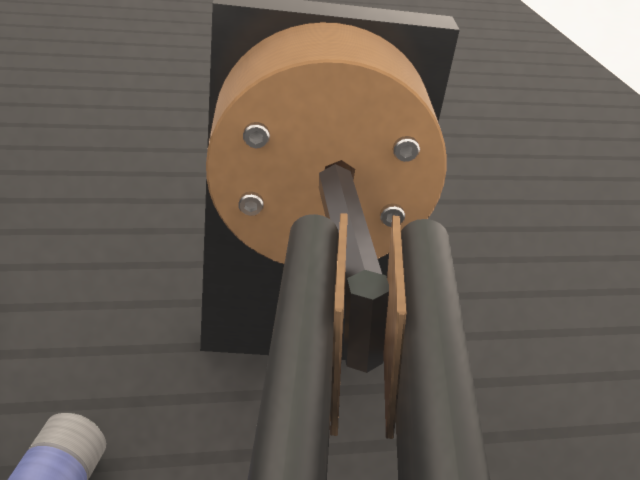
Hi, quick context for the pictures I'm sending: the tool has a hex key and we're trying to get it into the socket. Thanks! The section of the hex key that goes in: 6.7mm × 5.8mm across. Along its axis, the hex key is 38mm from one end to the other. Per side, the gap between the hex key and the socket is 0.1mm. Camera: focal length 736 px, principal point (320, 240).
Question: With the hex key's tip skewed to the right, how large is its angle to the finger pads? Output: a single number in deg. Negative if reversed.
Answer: -11
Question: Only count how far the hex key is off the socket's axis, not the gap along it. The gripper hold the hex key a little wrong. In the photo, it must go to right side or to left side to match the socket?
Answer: Right side
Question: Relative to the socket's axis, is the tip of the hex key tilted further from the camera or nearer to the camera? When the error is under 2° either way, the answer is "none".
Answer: nearer
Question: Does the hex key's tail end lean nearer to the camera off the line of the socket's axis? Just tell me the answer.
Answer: no
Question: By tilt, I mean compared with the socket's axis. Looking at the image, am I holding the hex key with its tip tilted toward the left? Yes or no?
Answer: Yes
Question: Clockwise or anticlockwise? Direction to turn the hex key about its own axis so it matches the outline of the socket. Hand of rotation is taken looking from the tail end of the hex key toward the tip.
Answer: clockwise
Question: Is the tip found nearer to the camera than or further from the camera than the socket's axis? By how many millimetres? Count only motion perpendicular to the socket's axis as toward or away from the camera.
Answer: nearer, 5.0 mm
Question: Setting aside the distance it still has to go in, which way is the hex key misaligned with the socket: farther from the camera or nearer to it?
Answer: Nearer
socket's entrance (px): (339, 175)
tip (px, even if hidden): (334, 178)
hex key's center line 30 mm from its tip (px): (362, 283)
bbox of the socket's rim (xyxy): [323, 160, 355, 189]
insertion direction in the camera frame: [-0.03, -0.57, 0.82]
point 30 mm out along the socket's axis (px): (348, 264)
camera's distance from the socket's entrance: 14.8 cm
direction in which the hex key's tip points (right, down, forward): [-0.13, -0.60, 0.79]
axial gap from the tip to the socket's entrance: 9.7 mm
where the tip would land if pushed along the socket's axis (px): (331, 153)
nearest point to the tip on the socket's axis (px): (341, 200)
